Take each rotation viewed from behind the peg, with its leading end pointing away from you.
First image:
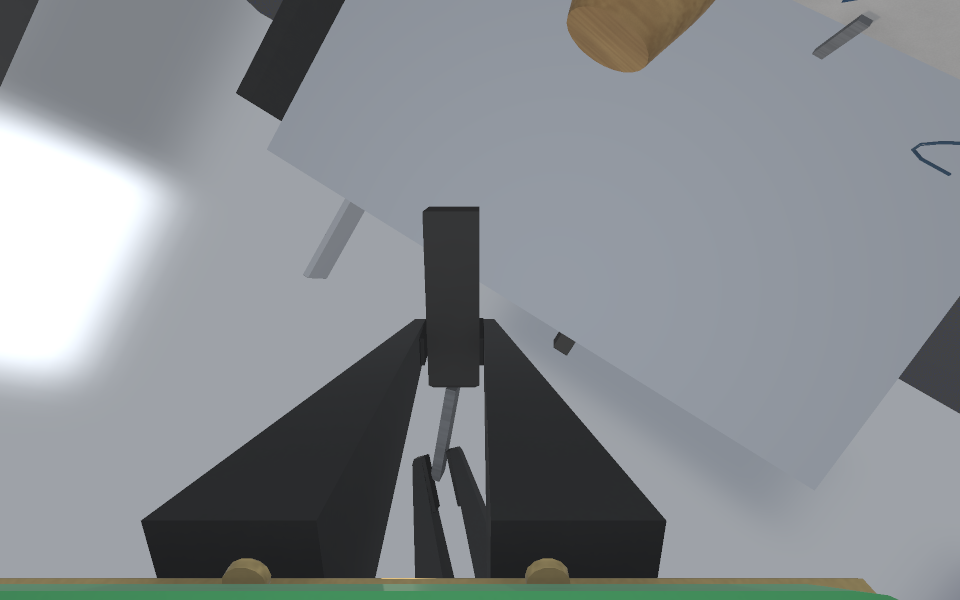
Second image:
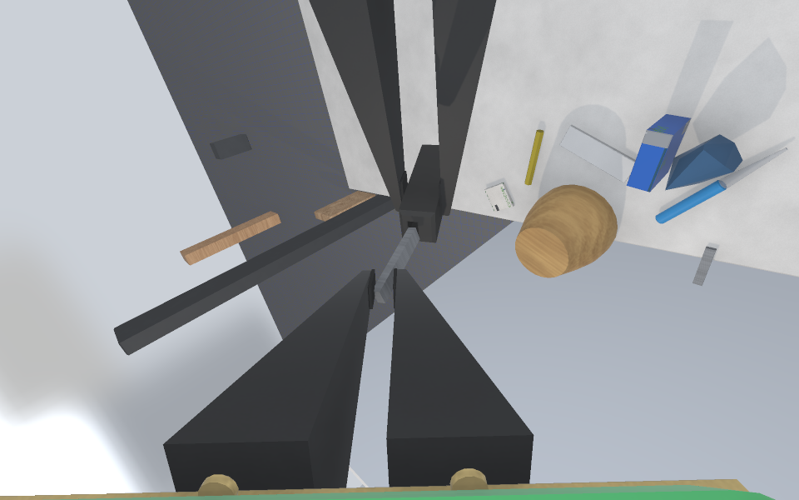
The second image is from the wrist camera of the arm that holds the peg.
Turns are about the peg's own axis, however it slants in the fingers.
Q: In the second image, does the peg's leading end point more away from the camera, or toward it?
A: Away
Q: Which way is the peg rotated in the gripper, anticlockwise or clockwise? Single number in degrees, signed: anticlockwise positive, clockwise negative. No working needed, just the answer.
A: 17.3
